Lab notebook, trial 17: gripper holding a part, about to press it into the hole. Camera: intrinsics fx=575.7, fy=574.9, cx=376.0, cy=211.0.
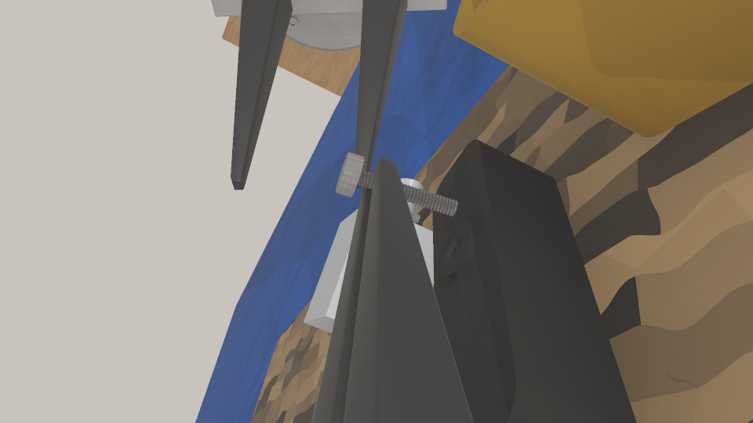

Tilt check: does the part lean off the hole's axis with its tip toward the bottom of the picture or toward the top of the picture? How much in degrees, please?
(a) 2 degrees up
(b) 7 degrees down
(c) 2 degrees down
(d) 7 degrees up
d
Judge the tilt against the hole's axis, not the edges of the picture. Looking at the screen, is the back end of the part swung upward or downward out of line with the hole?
downward
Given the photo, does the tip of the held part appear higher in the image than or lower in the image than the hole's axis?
Higher
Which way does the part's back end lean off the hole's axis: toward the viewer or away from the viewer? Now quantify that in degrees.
Away, 4 degrees
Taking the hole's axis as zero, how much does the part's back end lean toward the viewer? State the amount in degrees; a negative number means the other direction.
-4
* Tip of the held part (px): (454, 208)
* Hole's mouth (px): (453, 248)
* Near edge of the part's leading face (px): (456, 209)
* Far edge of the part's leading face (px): (452, 207)
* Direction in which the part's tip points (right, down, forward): [0.94, 0.30, 0.14]
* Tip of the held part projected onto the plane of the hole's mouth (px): (468, 215)
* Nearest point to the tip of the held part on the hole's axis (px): (439, 242)
